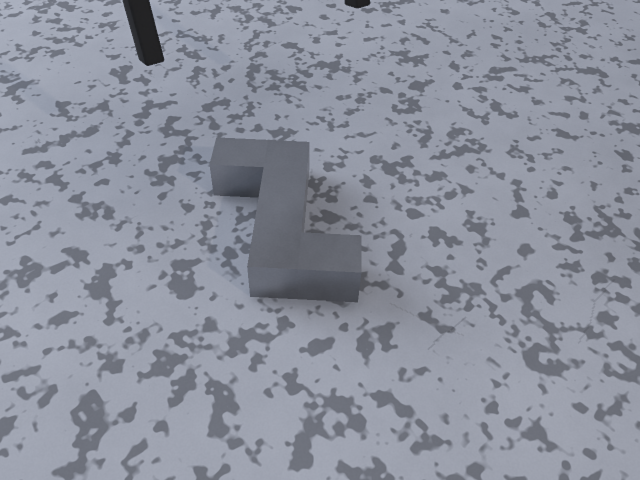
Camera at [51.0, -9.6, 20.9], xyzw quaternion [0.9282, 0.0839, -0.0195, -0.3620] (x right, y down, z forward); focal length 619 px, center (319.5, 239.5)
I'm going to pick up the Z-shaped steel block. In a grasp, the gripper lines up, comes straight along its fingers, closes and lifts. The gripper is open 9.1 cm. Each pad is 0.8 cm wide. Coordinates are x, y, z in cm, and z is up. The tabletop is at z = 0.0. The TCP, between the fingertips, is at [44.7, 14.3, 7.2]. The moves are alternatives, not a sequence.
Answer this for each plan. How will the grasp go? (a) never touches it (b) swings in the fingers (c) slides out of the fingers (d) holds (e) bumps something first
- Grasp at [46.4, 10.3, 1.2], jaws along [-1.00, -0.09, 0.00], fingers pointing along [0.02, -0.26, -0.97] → d
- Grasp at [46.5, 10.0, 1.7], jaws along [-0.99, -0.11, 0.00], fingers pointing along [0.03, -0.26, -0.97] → d
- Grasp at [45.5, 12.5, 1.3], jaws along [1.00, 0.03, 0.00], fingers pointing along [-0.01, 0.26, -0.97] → d
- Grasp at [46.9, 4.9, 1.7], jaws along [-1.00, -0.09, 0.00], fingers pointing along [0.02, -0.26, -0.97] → a
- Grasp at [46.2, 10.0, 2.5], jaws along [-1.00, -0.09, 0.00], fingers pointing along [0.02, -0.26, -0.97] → a
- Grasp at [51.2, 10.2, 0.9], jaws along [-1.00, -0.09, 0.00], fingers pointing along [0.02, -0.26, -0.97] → e
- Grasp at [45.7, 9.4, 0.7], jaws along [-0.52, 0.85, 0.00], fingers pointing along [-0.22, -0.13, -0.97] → e
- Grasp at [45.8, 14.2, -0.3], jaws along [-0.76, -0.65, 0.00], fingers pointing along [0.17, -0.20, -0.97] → e
